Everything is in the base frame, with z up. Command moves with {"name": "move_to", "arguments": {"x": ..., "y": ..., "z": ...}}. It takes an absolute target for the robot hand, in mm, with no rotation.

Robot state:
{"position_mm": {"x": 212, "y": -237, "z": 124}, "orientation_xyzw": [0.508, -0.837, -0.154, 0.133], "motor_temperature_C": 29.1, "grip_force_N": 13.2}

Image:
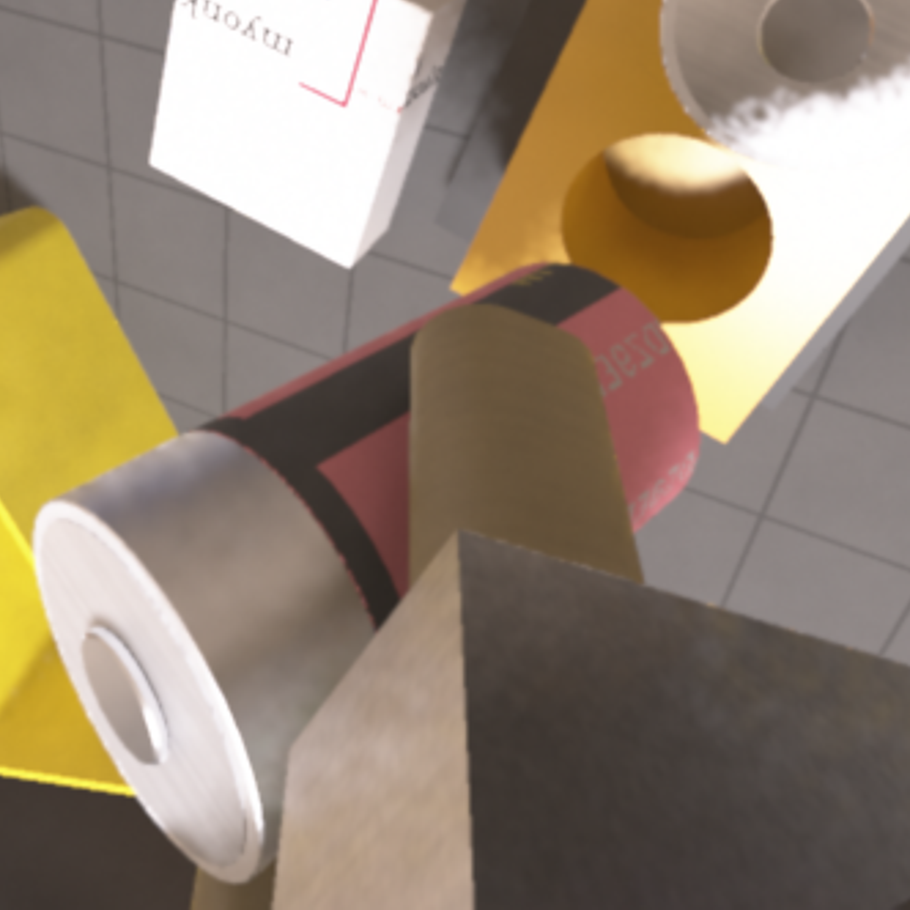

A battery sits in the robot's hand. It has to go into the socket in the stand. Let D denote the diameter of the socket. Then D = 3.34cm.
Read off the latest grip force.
13.2 N
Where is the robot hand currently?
{"x": 212, "y": -237, "z": 124}
